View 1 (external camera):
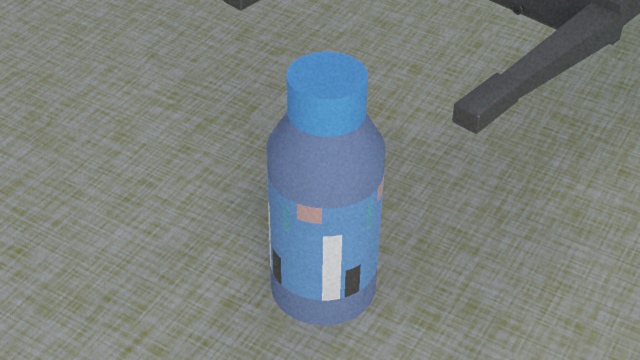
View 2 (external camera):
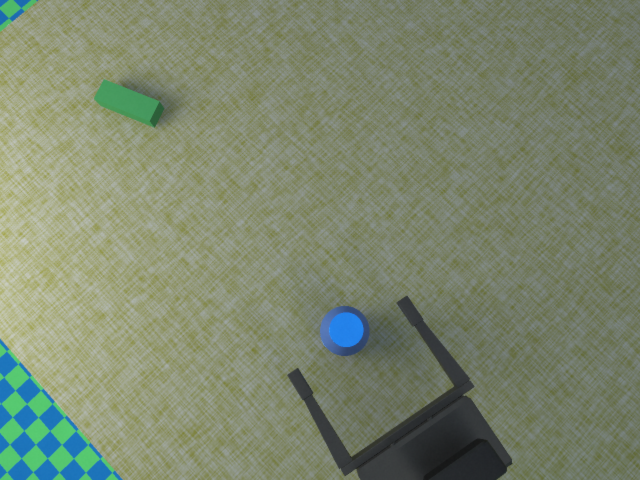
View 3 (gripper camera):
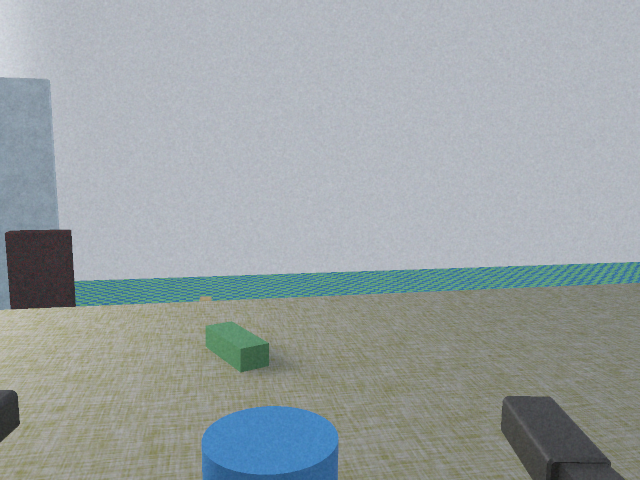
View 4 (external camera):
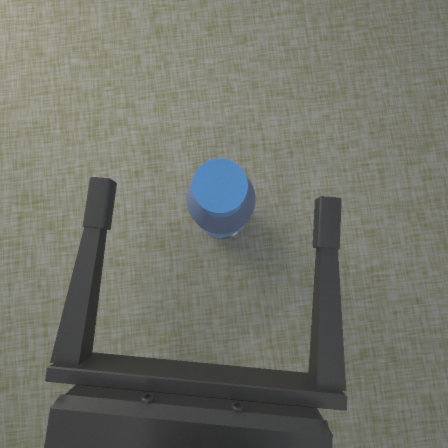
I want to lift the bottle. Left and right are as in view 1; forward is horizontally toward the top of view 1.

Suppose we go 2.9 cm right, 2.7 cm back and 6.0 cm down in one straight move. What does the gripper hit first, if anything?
The bottle
